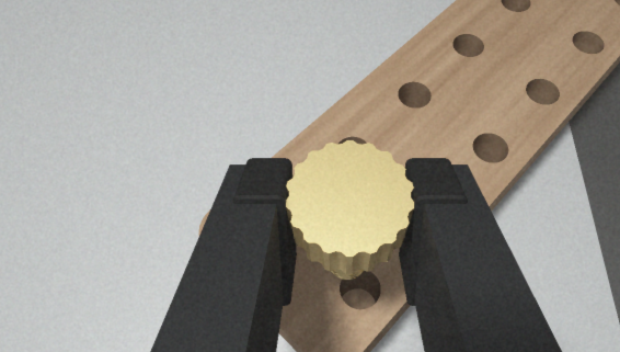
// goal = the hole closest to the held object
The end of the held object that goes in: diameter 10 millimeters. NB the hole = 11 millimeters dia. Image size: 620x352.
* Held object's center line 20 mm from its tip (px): (348, 230)
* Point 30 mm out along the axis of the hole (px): (365, 248)
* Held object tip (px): (347, 261)
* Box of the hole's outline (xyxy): [339, 268, 380, 309]
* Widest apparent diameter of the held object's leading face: 38 px
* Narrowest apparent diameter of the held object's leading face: 36 px
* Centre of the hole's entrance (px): (360, 288)
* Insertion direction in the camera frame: [0.00, 0.50, 0.87]
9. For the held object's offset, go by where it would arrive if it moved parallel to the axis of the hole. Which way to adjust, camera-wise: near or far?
Near.
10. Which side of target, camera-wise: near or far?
Far.
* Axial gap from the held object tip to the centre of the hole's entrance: 10.2 mm
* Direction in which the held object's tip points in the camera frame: [0.00, 0.50, 0.87]
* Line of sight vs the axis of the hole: 16°
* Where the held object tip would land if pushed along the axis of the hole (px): (346, 274)
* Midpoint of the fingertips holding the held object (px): (348, 210)
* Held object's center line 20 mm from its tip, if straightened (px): (348, 230)
